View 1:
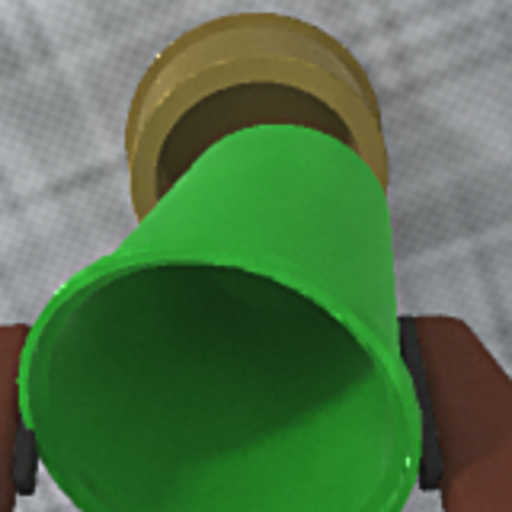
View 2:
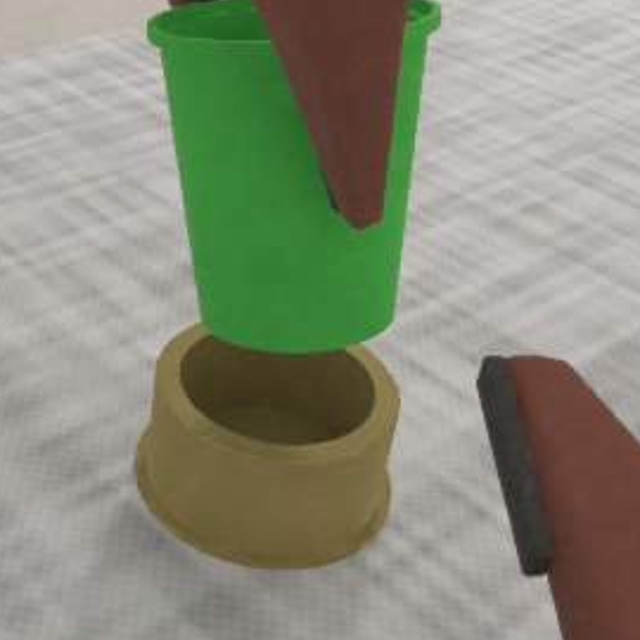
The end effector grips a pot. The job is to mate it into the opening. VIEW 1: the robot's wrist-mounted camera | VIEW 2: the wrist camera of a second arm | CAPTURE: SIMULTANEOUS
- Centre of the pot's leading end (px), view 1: (282, 223)
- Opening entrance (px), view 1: (258, 183)
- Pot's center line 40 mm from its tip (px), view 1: (219, 399)
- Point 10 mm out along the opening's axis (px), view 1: (261, 208)
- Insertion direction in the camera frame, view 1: [0.04, -0.43, 0.90]
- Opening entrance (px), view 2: (276, 380)
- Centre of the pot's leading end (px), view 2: (296, 311)
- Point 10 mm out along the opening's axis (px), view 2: (285, 329)
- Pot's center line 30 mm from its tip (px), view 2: (292, 118)
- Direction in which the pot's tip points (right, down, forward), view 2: [0.08, 0.93, 0.37]
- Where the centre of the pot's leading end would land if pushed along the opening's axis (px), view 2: (282, 390)
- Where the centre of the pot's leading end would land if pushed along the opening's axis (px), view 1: (275, 184)

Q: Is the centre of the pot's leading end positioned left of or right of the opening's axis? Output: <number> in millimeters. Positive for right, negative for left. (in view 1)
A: 2.5

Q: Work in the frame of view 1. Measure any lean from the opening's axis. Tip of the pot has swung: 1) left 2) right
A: 2

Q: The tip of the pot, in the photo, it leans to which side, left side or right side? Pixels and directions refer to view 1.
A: right

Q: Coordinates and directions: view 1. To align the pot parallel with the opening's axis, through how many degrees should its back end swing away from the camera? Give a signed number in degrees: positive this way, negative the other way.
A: -2

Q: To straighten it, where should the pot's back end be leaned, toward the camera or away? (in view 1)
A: It should be leaned toward the camera.

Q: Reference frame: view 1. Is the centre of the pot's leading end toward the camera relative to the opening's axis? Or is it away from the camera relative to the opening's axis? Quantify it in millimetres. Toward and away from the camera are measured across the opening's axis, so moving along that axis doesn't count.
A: Away, 0.5 mm

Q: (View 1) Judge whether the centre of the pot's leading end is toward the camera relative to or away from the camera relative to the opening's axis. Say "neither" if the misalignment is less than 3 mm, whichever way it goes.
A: neither
